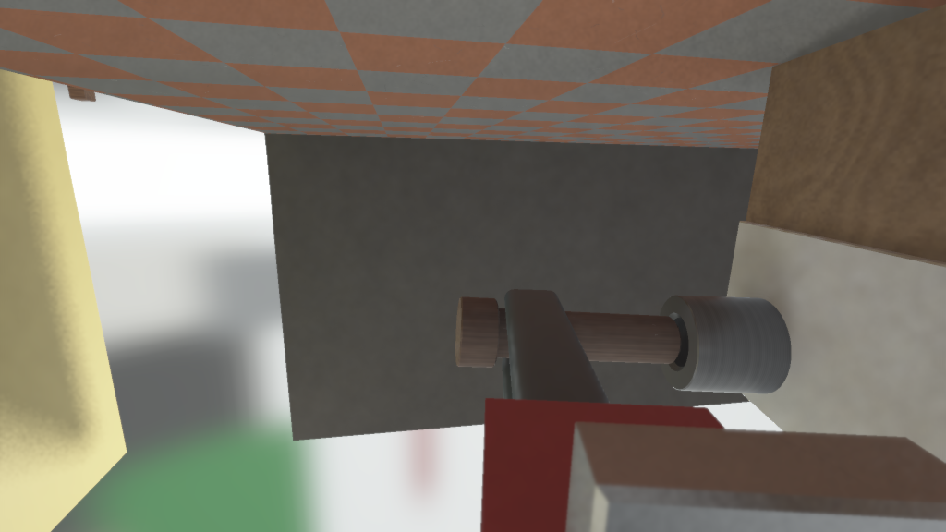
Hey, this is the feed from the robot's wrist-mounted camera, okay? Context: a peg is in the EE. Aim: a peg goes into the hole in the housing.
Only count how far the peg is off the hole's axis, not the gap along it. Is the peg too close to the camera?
No.
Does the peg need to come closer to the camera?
Yes.
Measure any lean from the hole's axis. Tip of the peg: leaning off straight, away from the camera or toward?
Away
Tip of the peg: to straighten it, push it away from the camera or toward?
Toward
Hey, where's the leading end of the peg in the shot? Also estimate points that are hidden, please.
[669, 339]
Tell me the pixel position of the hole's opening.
[674, 341]
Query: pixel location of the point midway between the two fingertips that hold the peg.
[529, 331]
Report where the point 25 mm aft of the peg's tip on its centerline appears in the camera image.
[605, 337]
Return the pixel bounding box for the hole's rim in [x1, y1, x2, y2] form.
[664, 317, 686, 366]
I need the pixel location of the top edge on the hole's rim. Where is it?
[673, 317]
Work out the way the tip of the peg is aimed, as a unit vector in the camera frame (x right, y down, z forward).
[0.99, 0.06, 0.10]
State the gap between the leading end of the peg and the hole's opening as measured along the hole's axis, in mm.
1.2
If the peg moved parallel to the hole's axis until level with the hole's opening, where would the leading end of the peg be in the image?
[673, 339]
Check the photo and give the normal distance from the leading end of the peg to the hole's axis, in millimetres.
1.6
